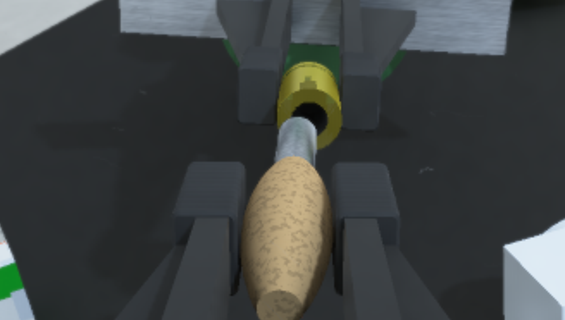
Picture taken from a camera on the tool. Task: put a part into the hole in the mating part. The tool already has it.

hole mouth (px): (309, 119)
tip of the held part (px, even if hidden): (297, 132)
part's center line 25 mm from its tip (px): (291, 192)
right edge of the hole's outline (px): (328, 119)
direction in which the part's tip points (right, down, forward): [-0.02, -0.44, 0.90]
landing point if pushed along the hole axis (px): (298, 106)
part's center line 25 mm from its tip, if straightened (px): (297, 181)
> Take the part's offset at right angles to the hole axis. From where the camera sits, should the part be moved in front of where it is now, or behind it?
behind
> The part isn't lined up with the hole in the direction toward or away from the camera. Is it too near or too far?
Too near
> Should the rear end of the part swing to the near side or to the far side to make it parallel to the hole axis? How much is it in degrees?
4° to the near side
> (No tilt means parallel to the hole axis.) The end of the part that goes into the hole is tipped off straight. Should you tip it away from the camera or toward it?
away
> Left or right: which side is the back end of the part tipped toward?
Left
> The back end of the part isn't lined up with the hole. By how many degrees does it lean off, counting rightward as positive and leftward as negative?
-2°
